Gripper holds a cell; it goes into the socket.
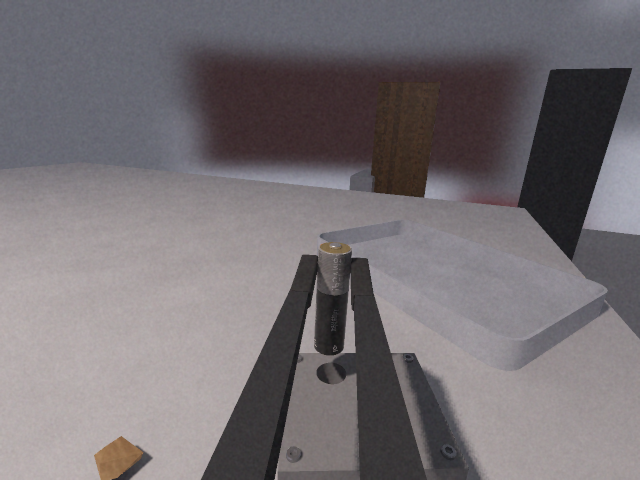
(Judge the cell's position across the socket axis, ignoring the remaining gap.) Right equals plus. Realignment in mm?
1.9 mm
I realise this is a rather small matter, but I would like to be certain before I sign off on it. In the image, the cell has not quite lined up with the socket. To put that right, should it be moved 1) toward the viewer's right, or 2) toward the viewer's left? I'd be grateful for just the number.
1
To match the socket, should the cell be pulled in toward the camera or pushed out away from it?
Pushed out
